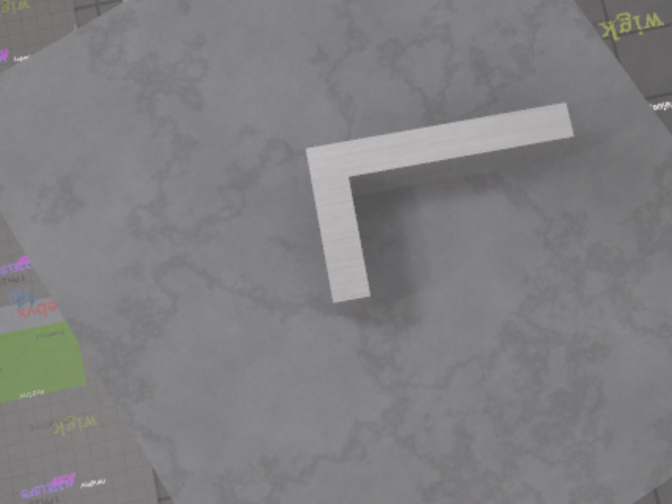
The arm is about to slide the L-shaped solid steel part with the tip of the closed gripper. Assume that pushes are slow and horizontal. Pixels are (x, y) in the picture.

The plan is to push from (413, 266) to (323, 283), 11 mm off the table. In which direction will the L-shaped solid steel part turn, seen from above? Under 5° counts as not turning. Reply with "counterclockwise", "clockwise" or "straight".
clockwise
